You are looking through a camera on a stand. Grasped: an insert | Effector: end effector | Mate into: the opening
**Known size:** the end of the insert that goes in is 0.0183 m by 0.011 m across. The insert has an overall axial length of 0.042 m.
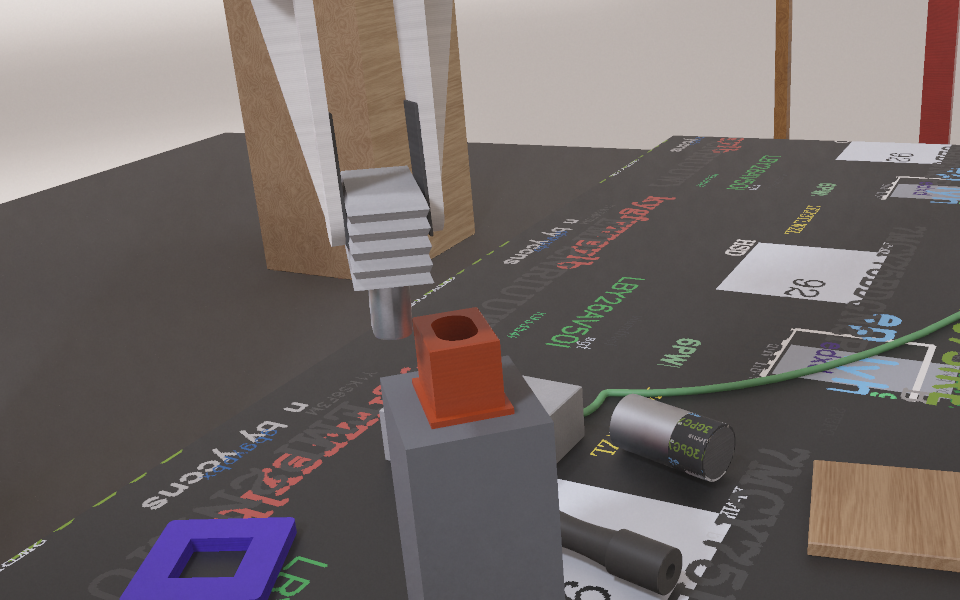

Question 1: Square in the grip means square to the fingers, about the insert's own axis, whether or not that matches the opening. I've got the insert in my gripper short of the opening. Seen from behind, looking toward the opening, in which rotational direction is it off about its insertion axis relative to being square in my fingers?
Clockwise
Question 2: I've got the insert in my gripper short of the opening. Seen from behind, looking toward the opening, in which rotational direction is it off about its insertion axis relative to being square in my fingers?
Clockwise
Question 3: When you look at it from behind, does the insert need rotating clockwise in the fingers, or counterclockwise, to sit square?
counterclockwise
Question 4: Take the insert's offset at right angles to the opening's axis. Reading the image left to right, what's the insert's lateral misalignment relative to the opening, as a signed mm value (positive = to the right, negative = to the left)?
-17.5 mm
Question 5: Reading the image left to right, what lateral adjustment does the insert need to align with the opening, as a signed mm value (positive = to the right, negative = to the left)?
+17.5 mm
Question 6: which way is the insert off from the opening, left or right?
left
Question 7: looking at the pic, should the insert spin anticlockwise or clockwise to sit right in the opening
anticlockwise
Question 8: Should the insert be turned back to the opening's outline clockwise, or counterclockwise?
counterclockwise
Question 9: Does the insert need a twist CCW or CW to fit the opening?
It needs a 3° twist CCW.
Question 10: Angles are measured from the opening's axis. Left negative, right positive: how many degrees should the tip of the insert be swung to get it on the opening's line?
2°
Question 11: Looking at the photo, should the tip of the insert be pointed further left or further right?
It should be pointed further right.
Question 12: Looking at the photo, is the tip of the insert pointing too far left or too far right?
It's pointing too far left.
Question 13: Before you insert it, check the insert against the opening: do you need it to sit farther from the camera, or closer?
Farther
